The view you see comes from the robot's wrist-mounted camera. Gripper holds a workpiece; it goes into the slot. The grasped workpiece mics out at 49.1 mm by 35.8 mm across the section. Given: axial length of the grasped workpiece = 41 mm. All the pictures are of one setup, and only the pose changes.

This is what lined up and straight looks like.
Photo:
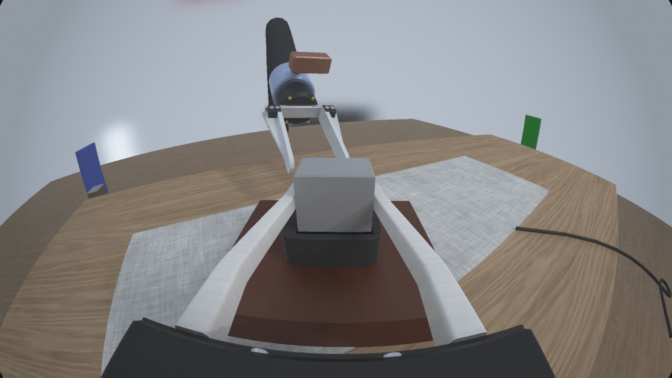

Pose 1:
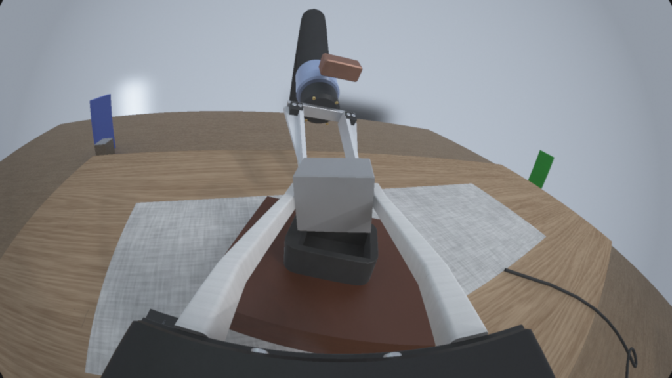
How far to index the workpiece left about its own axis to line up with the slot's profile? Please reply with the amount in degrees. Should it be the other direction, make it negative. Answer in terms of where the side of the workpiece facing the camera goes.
3

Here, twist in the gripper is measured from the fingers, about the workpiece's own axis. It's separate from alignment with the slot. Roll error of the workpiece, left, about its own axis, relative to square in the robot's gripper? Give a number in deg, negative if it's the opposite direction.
2

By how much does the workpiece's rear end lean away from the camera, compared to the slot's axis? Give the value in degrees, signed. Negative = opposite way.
1

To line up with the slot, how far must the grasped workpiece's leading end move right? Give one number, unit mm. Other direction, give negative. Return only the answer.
4

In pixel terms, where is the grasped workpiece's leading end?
(335, 218)

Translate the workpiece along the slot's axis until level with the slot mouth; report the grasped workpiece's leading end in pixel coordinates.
(332, 234)

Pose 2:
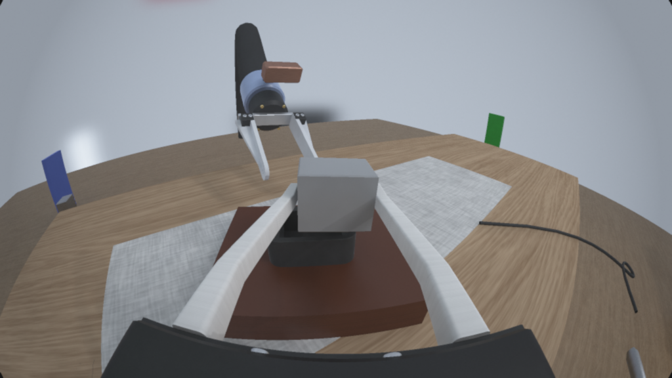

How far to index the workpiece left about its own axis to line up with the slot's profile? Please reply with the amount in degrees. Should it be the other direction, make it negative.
-1

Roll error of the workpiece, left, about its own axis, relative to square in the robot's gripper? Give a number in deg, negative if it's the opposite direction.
-7

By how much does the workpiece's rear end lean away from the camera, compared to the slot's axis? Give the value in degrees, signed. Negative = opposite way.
0

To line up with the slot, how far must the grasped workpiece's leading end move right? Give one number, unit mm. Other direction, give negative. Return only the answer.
-15

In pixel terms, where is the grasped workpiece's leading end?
(332, 218)

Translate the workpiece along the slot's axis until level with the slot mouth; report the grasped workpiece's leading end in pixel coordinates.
(332, 232)

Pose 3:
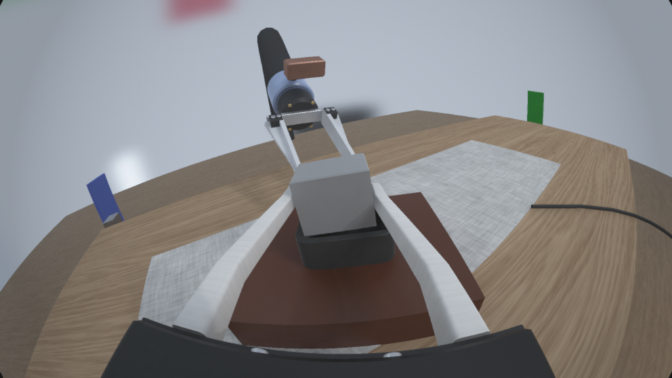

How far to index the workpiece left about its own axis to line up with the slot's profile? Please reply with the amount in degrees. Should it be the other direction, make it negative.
0

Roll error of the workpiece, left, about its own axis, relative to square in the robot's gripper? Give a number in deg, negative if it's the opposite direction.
0

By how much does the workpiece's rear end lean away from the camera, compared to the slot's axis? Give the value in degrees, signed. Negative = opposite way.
0

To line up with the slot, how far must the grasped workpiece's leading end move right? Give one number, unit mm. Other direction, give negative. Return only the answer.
5

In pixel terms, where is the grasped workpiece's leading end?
(340, 218)

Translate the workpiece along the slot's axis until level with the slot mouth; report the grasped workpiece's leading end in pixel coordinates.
(340, 219)

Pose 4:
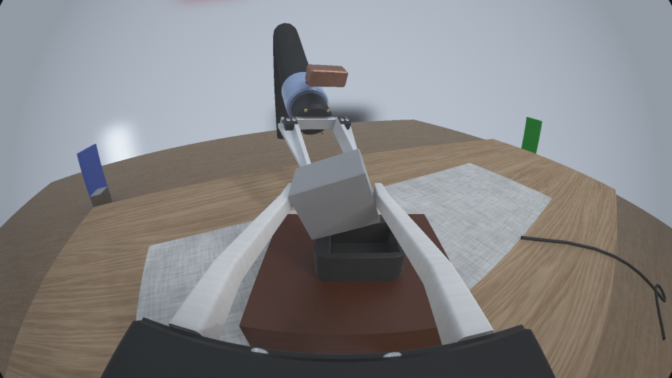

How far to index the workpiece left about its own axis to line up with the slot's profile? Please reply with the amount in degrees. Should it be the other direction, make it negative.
0

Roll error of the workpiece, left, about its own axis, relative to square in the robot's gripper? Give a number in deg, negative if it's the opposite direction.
-1

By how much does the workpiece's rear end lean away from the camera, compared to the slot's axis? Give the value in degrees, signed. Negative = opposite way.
-9

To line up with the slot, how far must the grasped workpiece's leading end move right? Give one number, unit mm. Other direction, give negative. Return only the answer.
14

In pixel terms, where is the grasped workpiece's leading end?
(344, 215)

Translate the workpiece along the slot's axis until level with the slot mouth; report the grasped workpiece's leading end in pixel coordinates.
(344, 236)

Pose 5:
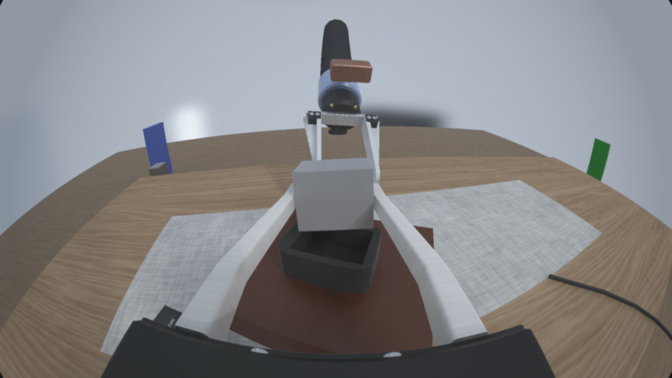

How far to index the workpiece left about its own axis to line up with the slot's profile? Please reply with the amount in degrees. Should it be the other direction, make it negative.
17

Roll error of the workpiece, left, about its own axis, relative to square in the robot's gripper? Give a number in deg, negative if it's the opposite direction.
0

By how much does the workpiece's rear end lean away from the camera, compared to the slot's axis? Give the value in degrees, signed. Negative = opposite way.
8

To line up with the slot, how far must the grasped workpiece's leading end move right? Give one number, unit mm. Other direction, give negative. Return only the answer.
-2

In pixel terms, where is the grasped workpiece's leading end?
(336, 219)

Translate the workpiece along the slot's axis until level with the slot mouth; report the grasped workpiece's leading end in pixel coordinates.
(336, 234)

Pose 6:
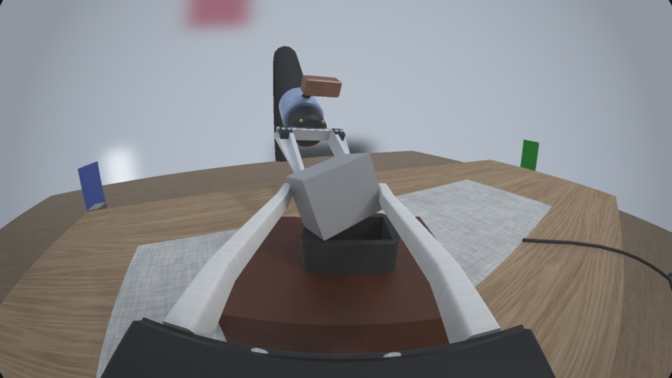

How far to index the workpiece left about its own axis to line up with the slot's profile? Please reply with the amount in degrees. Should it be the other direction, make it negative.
30

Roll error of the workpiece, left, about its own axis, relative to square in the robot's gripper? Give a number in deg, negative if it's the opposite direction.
-30

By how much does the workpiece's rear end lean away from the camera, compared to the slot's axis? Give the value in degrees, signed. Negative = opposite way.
0

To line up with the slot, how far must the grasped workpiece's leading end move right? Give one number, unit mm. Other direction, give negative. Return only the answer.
7

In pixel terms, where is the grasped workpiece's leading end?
(343, 218)

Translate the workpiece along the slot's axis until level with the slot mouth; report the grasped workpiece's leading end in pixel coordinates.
(343, 229)
